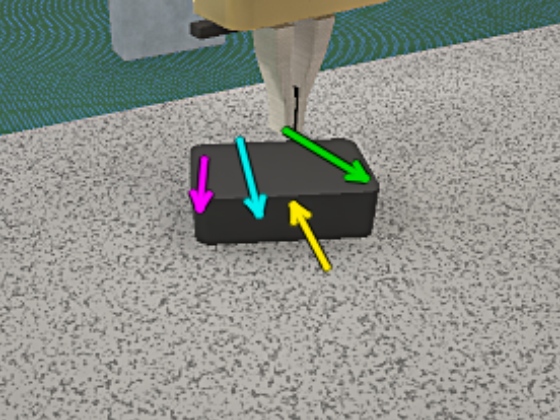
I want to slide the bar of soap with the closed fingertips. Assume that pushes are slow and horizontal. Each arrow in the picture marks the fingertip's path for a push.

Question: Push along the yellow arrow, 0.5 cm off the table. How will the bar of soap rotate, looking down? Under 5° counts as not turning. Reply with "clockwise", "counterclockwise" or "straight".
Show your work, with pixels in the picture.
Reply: The push goes from (327, 267) to (293, 204).
In the picture, it goes mostly up.
The center of mass is at (278, 189). Projected to the push's height, it's at (277, 202).
The push's line passes right of the center of mass.
Pushing up, right of the center of mass, turns it counterclockwise.
Answer: counterclockwise
